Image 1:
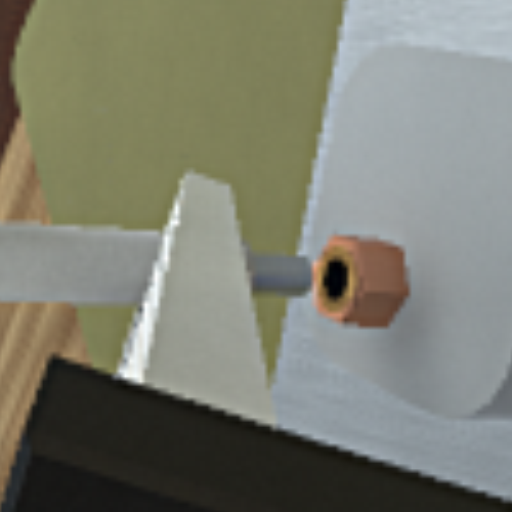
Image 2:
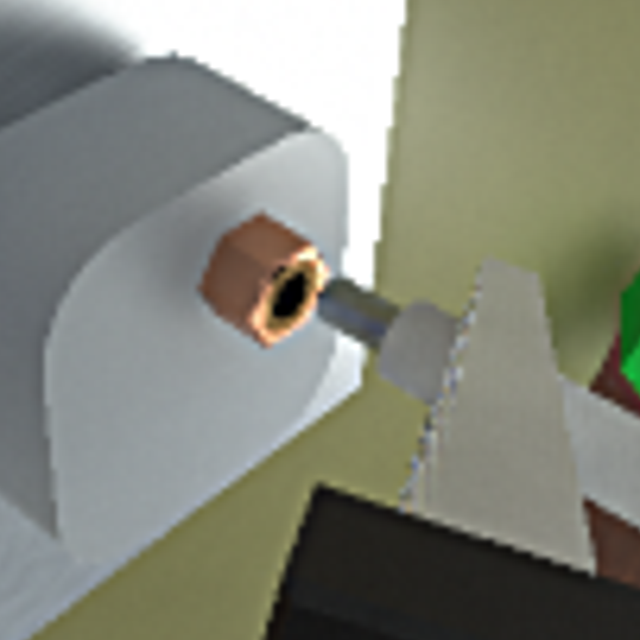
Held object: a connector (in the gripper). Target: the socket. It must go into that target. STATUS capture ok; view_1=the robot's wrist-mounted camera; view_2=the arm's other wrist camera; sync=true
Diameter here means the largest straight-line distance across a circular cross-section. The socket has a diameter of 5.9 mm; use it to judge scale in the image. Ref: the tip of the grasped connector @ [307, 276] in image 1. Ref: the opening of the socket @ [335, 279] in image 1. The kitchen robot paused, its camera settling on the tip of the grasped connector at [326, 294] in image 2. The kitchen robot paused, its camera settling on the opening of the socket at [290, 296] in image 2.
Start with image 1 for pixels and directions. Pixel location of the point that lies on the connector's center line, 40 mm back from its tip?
[26, 262]

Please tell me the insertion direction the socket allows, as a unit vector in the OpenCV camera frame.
[0.82, 0.07, 0.56]

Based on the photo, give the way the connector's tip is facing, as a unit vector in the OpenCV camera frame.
[0.83, 0.04, 0.55]

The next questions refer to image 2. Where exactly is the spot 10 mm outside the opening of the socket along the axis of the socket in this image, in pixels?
[360, 340]

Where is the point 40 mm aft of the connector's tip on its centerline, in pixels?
[638, 472]

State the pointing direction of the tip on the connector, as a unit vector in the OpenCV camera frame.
[-0.83, -0.45, 0.32]

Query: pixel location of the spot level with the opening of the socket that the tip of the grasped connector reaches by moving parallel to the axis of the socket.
[307, 282]

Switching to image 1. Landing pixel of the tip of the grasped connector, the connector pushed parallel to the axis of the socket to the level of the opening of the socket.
[324, 277]

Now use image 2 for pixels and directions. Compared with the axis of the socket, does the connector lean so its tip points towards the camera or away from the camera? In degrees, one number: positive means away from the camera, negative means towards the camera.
0.9

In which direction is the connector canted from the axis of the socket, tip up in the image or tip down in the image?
Down

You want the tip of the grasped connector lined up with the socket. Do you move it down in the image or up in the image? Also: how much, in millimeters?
Down, 2 mm

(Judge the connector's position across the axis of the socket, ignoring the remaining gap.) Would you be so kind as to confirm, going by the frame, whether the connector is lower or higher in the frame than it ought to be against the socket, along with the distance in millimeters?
Higher, 2 mm

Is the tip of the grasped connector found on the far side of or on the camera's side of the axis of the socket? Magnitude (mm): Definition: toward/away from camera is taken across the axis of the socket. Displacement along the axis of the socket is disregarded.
Far side, 1 mm

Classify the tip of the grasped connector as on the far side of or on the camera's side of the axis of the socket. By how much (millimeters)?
Far side, 1 mm

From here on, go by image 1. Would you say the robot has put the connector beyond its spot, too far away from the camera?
Yes

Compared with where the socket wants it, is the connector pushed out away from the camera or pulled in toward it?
Pushed out
